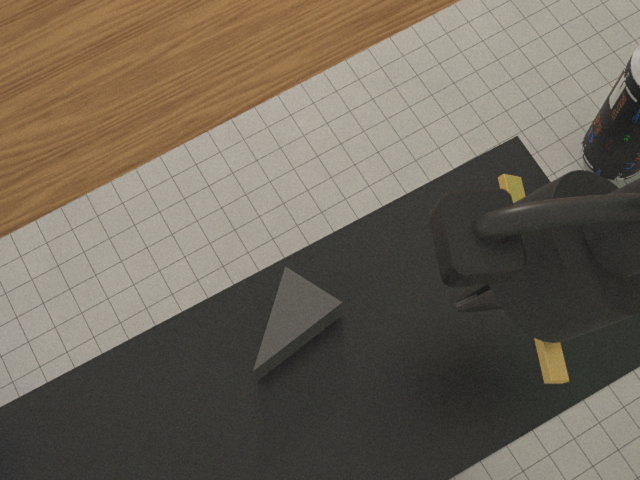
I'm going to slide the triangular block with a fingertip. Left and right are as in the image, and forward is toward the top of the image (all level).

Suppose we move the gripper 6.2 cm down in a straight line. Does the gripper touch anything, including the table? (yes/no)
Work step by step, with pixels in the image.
Path of the gripper's tip: (464, 306) to (451, 330)
Height above the table: 10.9 cm to 4.7 cm
Nothing is in the way.
Answer: no
